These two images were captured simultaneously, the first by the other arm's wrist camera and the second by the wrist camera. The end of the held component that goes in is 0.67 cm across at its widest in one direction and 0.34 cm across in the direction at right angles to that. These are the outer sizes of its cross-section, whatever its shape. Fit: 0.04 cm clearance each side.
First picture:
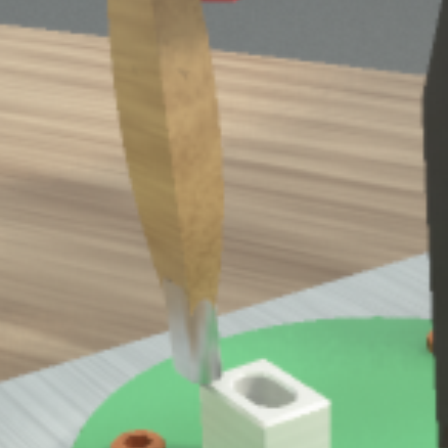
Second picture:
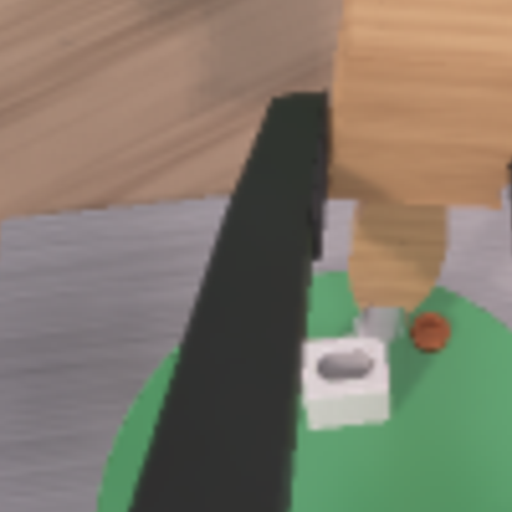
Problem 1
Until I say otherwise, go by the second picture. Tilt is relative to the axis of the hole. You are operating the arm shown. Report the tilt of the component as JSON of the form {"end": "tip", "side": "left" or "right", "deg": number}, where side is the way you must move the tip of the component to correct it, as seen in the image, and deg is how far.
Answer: {"end": "tip", "side": "right", "deg": 7}
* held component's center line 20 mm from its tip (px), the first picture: (171, 154)
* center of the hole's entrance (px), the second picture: (345, 364)
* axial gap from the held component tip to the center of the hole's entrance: 1 mm
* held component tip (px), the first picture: (198, 372)
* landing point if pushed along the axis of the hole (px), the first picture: (199, 381)
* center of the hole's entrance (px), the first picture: (263, 389)
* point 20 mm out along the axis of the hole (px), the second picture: (338, 294)
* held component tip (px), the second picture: (380, 328)
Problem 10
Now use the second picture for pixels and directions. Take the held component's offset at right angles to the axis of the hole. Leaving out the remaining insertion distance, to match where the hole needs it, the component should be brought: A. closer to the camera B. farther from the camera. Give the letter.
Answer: A
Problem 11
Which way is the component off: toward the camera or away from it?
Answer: Away from the camera, 4 mm.
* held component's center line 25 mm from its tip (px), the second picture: (399, 233)
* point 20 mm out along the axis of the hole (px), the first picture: (258, 175)
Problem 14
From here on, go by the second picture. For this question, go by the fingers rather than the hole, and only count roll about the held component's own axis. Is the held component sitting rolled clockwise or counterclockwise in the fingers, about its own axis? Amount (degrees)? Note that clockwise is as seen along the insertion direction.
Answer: 0°
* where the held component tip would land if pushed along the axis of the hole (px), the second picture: (380, 331)
